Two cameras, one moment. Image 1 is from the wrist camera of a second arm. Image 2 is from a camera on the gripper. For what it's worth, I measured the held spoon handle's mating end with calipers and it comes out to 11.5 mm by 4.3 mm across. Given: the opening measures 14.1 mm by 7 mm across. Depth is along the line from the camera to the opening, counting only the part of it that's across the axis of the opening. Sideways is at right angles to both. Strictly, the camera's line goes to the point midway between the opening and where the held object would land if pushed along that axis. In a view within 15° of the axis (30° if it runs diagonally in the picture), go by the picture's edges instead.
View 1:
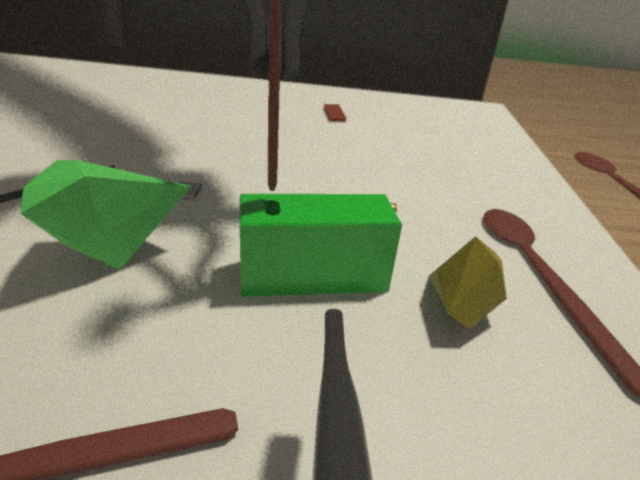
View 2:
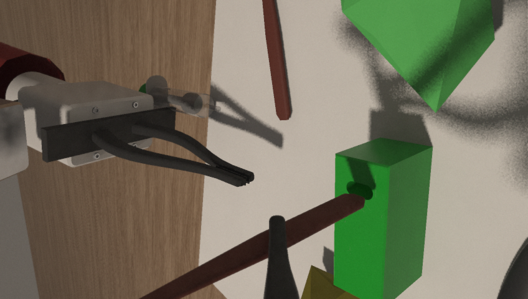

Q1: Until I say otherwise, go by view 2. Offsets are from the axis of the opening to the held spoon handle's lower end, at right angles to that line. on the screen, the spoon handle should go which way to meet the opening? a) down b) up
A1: b

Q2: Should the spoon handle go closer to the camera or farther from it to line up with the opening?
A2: Farther
